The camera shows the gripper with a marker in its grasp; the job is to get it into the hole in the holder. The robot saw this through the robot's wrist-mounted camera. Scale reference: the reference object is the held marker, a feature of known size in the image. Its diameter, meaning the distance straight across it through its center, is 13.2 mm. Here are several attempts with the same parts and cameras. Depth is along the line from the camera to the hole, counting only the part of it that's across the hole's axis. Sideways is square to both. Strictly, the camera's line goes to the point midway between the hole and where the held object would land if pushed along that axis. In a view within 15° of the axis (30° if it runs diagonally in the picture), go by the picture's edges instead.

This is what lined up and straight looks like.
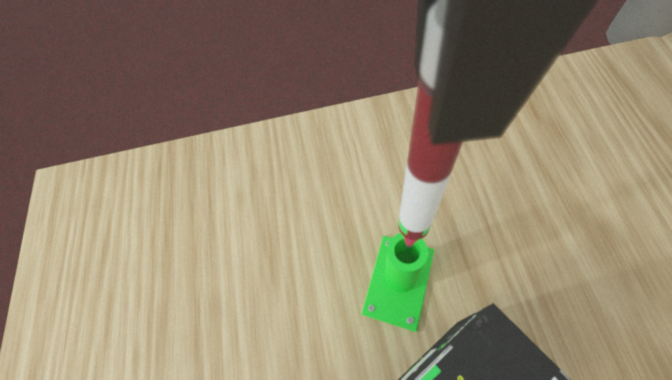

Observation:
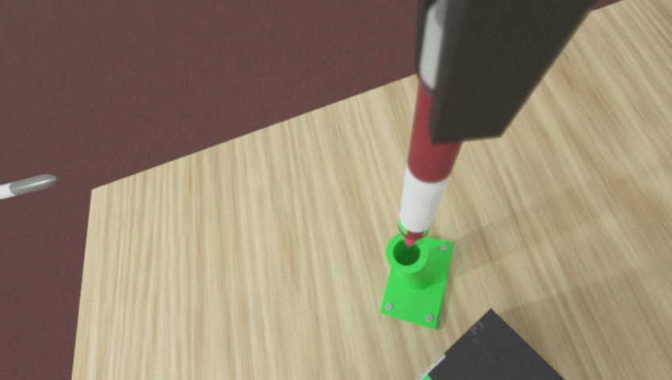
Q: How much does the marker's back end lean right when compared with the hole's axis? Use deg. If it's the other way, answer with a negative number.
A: +11
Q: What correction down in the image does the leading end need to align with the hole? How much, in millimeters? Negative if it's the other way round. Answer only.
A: +2.7
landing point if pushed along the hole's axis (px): [408, 246]
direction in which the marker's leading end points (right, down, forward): [0.10, 0.42, 0.90]

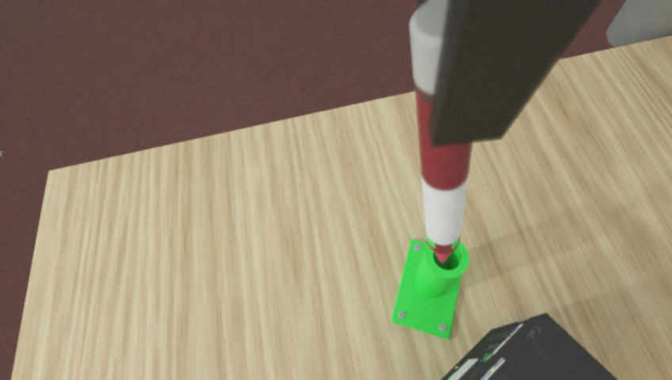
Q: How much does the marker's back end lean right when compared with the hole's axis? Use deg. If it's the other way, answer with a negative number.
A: -8
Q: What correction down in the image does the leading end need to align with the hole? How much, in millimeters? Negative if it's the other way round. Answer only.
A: -3.8
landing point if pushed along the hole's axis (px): [441, 264]
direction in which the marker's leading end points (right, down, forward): [0.24, 0.48, 0.85]

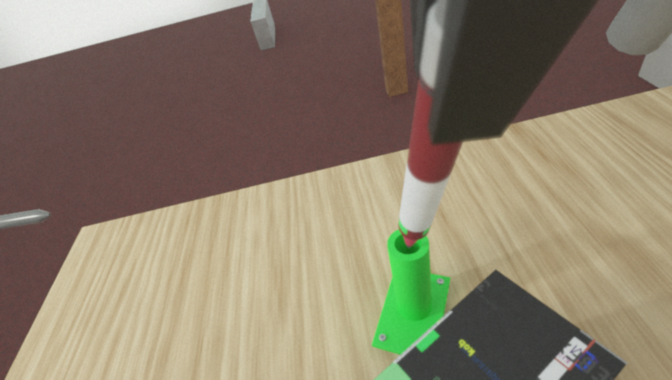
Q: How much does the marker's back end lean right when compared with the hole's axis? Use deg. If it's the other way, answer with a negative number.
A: +6
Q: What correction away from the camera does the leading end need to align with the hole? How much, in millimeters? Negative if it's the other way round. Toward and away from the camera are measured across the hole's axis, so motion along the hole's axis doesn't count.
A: +2.4
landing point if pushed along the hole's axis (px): [408, 247]
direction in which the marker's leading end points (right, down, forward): [0.10, 0.42, 0.90]

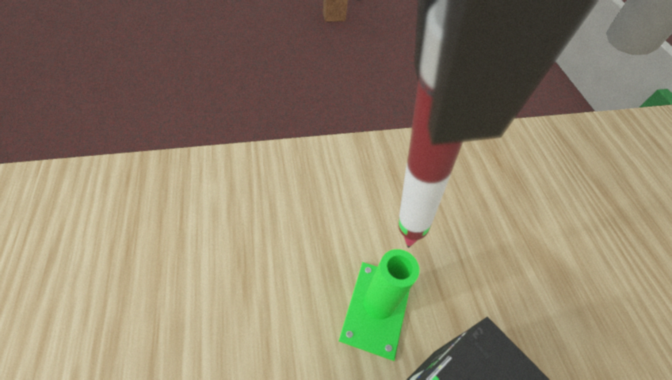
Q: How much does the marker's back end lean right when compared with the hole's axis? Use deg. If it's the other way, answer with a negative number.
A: -4
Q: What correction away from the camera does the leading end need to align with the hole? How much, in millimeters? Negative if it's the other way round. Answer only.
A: -5.0
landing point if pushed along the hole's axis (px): [401, 258]
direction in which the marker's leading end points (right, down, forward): [0.10, 0.42, 0.90]

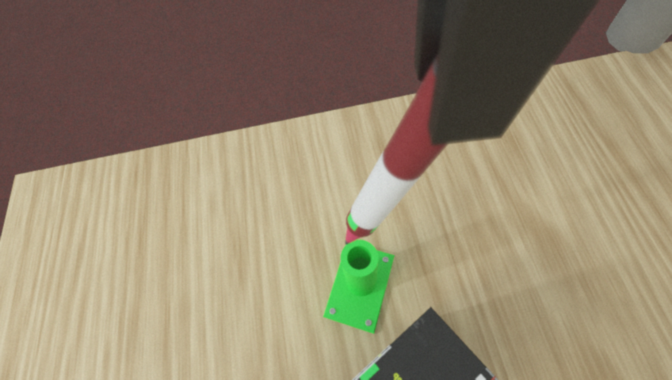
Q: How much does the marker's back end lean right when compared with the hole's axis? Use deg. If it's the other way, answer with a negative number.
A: +14
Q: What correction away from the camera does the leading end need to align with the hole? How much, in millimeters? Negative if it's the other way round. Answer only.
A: -1.2
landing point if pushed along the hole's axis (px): [348, 256]
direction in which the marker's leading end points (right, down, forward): [-0.17, 0.41, 0.89]

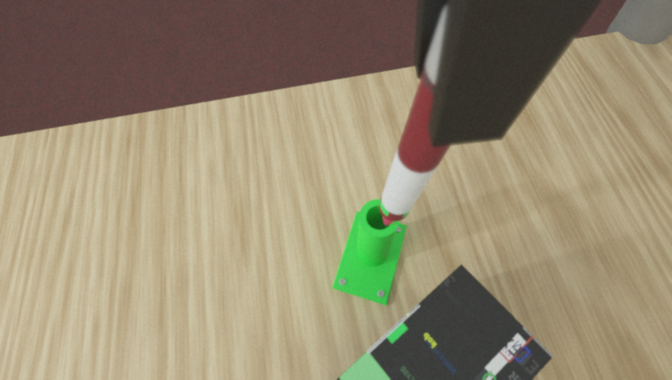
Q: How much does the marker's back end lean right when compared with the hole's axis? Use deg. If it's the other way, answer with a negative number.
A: +3
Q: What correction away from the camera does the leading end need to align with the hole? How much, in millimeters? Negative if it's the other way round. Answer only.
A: +3.4
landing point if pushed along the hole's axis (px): [385, 225]
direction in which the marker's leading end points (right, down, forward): [0.01, 0.34, 0.94]
